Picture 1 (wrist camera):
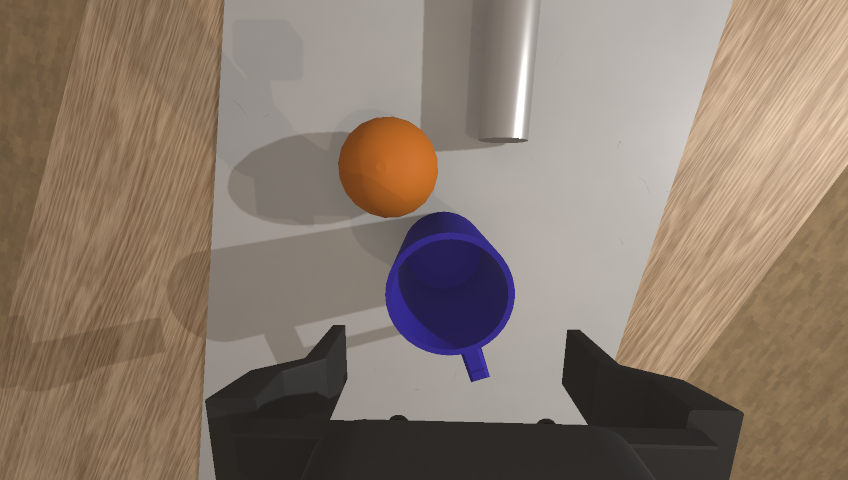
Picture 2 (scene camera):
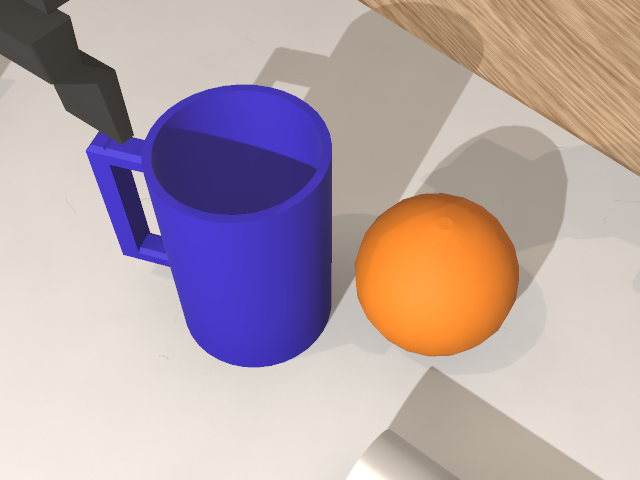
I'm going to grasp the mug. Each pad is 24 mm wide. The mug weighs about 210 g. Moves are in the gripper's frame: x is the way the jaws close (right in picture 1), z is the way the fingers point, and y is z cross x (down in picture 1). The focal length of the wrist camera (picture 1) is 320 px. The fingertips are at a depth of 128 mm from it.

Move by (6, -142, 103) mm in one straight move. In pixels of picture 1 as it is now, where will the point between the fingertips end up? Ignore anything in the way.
(458, 61)

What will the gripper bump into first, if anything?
Nothing
